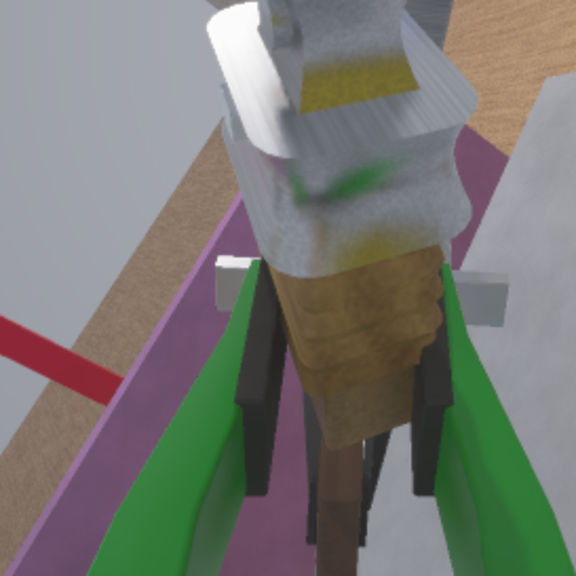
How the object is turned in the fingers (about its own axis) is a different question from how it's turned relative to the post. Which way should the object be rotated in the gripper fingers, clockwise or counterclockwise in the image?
Clockwise
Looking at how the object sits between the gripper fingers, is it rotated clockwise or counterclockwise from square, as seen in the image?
Counterclockwise
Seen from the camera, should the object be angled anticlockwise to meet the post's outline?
No
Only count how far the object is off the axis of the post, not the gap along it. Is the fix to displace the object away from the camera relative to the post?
Yes
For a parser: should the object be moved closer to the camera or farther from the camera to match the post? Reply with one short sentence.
It should be moved farther from the camera.
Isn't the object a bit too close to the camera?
Yes
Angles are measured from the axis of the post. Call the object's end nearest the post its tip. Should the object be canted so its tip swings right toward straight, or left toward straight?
Left
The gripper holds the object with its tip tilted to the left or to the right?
The tip is tilted to the right.
